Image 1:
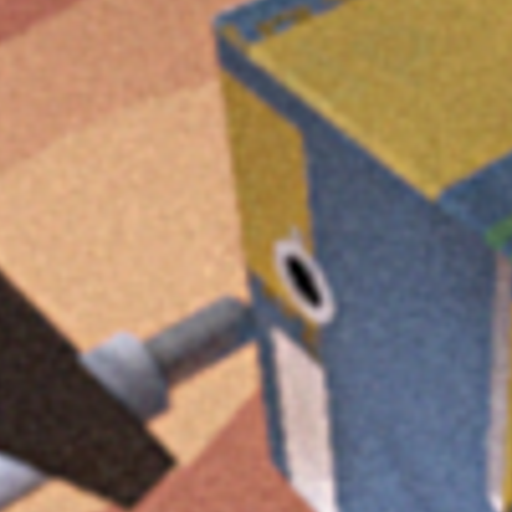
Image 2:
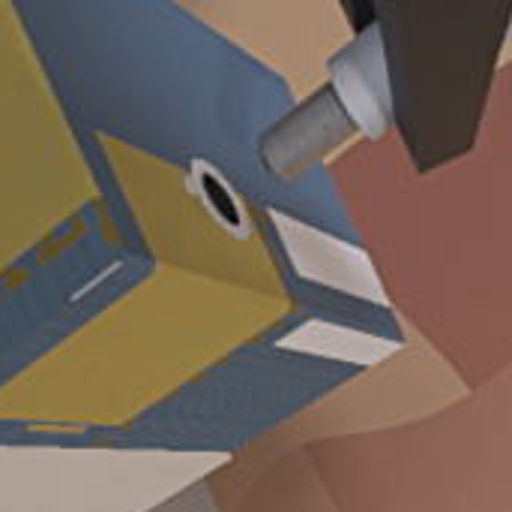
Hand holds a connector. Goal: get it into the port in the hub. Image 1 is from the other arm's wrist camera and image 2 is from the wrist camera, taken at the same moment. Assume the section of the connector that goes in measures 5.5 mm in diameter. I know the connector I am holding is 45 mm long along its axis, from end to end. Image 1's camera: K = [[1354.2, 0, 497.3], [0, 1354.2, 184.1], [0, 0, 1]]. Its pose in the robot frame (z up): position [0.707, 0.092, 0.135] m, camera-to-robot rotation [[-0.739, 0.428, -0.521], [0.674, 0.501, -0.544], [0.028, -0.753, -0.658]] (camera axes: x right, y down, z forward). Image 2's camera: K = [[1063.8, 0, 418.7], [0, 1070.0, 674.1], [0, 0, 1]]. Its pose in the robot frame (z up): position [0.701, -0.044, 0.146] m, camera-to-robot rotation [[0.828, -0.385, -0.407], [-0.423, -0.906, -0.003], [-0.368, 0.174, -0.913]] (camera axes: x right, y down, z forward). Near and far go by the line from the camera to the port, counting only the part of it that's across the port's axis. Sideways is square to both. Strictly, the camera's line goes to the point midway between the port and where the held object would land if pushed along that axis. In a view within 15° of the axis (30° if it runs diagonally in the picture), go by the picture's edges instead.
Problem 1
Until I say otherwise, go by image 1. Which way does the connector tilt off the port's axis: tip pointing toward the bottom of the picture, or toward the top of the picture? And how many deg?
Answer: 0°

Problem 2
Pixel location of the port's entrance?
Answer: (303, 281)

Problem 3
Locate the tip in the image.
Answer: (245, 314)

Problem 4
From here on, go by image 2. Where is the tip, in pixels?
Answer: (269, 162)

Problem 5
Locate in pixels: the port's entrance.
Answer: (220, 199)

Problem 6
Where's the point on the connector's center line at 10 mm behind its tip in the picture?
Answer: (344, 105)

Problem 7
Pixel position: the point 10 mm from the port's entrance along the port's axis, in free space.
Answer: (292, 145)

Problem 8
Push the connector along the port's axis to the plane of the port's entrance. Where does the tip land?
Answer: (220, 199)

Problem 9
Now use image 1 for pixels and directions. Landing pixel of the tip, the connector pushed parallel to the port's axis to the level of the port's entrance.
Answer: (303, 281)
